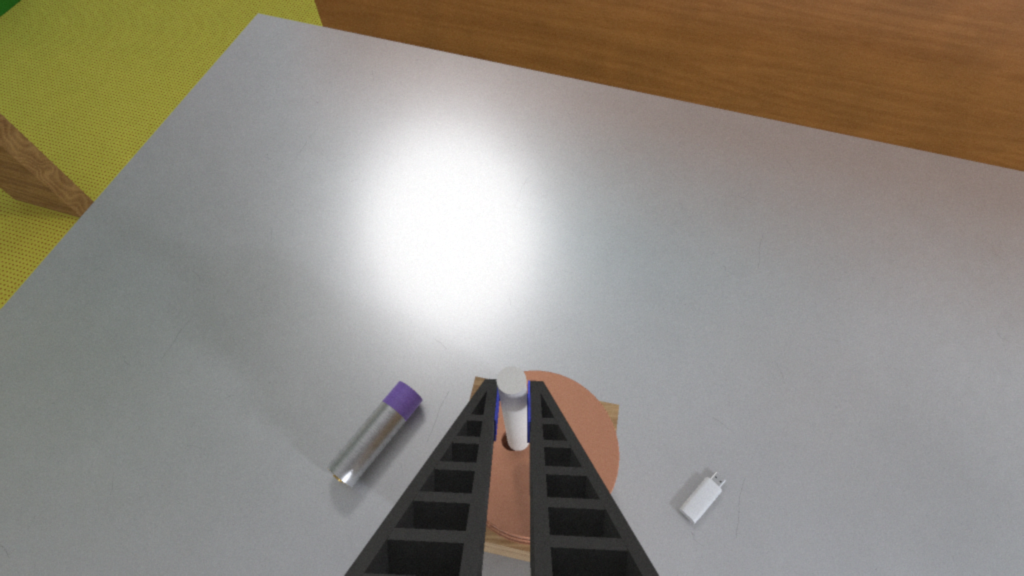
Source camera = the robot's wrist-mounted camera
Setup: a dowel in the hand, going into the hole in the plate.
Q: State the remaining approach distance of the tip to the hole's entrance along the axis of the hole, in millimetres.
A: Unclear from nearly end-on: probably 0 to 20 mm. A side view would help.
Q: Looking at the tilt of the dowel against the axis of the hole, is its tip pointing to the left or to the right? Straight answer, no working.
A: Right
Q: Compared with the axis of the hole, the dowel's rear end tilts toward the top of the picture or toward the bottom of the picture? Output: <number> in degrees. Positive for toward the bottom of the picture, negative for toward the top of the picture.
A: -1
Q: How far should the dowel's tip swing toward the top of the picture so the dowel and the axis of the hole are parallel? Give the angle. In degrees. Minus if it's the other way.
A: 1
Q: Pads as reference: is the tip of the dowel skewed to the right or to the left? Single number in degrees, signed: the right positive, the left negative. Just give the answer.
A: 3
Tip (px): (518, 439)
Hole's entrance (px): (512, 440)
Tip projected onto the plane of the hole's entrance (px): (518, 445)
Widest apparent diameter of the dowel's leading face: 22 px
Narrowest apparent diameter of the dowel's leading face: 22 px
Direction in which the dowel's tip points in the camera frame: [0.04, 0.51, 0.86]
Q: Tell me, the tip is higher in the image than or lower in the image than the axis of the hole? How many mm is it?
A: Lower, 3 mm
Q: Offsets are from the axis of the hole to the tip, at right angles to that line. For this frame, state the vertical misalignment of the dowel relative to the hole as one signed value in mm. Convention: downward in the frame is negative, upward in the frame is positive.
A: -3 mm
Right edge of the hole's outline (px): (522, 440)
